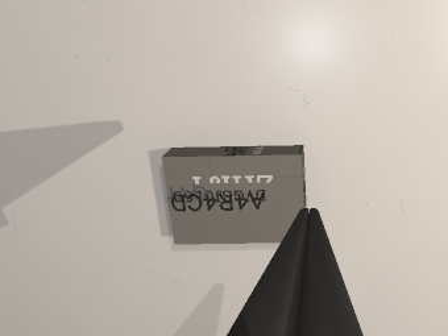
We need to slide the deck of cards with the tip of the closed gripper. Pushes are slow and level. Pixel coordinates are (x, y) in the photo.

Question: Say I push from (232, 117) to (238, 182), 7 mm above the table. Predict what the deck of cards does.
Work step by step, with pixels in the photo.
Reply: In the photo, it goes mostly down.
The center of mass is at (238, 195).
The push's line passes through the center of mass.
Pushing down, through the center of mass, slides it with almost no turn.
Answer: It slides along with almost no turn.
